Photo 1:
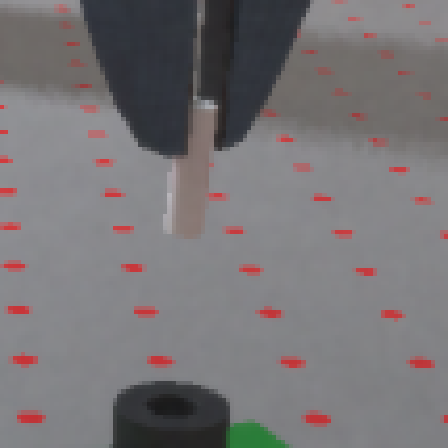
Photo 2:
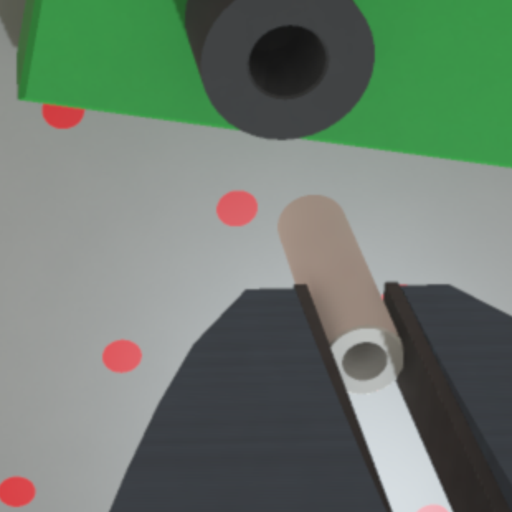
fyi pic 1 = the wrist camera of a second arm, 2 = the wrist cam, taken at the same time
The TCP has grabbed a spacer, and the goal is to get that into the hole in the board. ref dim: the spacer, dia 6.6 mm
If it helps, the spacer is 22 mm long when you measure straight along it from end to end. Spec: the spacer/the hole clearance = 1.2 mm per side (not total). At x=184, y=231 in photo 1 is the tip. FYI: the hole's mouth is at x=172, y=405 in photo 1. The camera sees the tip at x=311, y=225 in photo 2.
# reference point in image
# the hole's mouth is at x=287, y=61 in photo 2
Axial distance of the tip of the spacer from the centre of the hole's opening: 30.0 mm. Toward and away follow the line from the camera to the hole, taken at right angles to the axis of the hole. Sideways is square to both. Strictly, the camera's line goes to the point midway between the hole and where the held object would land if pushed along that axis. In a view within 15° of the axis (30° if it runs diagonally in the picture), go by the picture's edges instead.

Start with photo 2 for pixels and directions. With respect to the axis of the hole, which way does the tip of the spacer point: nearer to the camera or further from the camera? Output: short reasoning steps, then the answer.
If it were straight, the spacer would be seen about 33° from end-on
It's seen about 31° from end-on
Its rear end leans 33 - 31 = 2° nearer to the camera, so its tip points further from the camera
Answer: Further
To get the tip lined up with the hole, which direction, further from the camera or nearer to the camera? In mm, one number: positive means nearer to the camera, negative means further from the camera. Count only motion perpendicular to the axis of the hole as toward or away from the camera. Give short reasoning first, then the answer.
Photo 2: tip at x=311, y=225, hole at x=287, y=61
Photo 1: tip at x=184, y=231, hole at x=172, y=405
Let g be the gap along the axis, d the offset away from photo 2's camera, and s the offset to the right in photo 2
s ≈ -4.7 mm
In photo 2 it looks 15.0 mm out along the axis: 0.45 g + 0.89 d + 0.03 s = 15.0
In photo 1 it looks 29.4 mm out along the axis: 0.91 g + 0.17 d - 0.38 s = 29.4
Solving: g = 30.0 mm, d = 1.8 mm
Answer: 1.8
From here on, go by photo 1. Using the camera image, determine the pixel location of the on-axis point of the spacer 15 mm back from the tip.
x=193, y=146
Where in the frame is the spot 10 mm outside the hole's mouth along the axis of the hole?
x=176, y=351
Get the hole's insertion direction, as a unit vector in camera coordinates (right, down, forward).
[-0.06, 0.92, 0.38]
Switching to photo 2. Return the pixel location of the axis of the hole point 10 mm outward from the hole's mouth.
x=306, y=99
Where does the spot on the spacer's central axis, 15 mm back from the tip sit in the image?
x=345, y=312
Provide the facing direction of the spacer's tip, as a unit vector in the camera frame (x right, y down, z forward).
[0.00, -0.34, 0.94]
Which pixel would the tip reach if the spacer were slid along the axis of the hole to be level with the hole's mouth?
x=256, y=92
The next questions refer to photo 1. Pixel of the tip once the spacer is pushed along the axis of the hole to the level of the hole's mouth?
x=173, y=393
